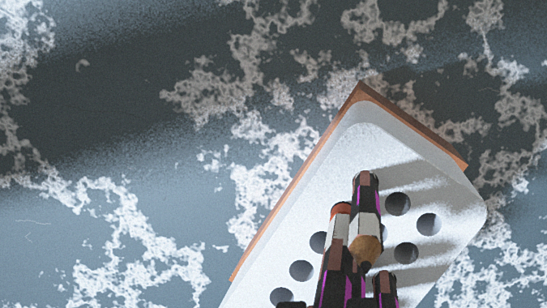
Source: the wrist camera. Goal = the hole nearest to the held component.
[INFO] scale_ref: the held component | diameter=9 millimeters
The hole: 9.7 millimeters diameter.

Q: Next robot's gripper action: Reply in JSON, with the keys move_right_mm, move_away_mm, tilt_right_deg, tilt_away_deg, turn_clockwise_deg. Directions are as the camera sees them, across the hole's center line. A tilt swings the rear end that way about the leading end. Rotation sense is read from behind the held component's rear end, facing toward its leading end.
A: {"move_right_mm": 0.0, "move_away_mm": 0.0, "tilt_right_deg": 0, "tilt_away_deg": 0, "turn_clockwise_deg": 0}
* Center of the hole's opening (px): (343, 213)
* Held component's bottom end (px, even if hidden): (343, 213)
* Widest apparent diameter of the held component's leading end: 19 px
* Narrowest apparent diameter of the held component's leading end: 18 px
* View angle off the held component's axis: 22°

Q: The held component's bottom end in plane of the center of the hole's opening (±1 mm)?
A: Yes
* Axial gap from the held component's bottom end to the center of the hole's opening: 0.02 cm
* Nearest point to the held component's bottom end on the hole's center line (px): (343, 213)
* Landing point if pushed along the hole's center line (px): (343, 213)
